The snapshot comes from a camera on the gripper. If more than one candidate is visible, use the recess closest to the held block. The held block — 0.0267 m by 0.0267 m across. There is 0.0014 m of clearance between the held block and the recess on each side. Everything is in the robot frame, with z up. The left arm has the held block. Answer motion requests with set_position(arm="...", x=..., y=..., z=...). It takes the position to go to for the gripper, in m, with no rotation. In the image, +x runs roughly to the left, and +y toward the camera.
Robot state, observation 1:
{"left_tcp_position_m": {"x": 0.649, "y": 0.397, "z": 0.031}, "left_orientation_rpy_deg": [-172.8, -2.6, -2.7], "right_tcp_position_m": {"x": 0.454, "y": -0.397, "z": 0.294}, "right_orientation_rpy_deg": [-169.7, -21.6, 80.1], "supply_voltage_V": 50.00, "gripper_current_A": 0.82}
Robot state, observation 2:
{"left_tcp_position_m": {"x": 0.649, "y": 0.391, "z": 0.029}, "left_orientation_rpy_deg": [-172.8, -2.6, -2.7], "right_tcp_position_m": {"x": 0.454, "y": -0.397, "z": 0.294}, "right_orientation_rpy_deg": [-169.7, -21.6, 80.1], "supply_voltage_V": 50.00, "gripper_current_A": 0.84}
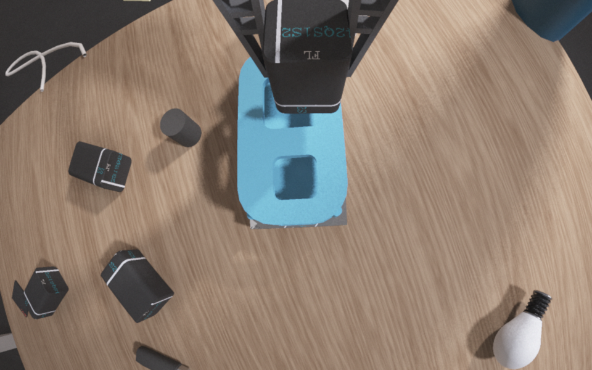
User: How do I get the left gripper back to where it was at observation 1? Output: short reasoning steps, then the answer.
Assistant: Now at {"x": 0.649, "y": 0.391, "z": 0.029}
Move by {"x": 0.000, "y": 0.006, "z": 0.002}
x: 0.649 + 0.000 = 0.649
y: 0.391 + 0.006 = 0.397
z: 0.029 + 0.002 = 0.031
=> set_position(arm="left", x=0.649, y=0.397, z=0.031)
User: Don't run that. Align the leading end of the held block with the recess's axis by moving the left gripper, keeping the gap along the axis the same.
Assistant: set_position(arm="left", x=0.658, y=0.388, z=0.029)
